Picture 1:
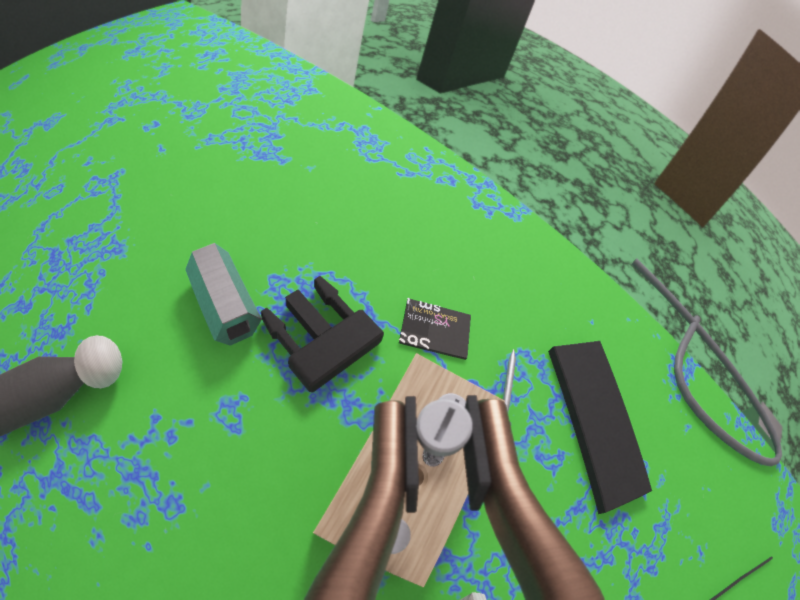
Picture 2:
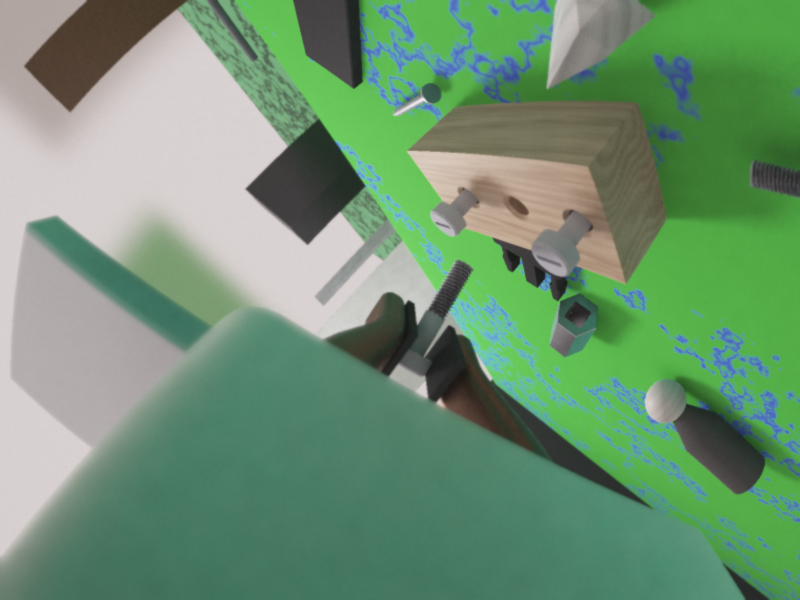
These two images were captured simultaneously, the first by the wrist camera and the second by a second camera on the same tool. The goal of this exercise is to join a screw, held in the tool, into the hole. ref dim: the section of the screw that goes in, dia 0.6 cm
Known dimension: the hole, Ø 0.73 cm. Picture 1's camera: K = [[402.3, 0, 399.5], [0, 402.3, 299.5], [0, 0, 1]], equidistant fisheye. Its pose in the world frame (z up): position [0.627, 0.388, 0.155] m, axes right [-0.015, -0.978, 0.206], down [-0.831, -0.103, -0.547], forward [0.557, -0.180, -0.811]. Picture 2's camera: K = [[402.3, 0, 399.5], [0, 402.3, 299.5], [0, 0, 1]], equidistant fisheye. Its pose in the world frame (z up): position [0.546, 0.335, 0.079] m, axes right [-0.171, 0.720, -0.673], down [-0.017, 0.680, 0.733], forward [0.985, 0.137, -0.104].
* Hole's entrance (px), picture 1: (414, 476)
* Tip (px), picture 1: (432, 456)
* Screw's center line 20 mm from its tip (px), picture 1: (439, 439)
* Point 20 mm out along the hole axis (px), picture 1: (431, 465)
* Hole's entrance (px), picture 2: (516, 208)
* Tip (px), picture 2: (464, 264)
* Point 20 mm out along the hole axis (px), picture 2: (472, 258)
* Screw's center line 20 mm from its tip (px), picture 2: (427, 328)
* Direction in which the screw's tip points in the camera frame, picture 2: [0.51, -0.86, 0.07]
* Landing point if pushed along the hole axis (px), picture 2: (513, 209)
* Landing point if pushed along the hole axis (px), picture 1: (413, 470)
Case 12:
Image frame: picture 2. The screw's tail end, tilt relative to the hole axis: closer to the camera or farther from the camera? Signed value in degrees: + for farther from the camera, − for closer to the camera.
+3
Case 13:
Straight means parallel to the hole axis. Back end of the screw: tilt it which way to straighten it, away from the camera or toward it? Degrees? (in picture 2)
Toward the camera, 3°
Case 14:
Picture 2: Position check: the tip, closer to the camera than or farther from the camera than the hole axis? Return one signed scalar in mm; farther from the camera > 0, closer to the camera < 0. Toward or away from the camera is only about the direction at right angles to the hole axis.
+2
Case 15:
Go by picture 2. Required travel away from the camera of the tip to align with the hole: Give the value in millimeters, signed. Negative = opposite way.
-2
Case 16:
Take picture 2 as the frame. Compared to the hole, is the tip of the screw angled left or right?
Left.
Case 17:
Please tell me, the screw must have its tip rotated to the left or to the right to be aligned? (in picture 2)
To the right.
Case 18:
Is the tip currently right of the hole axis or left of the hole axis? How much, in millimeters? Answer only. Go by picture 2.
0 mm
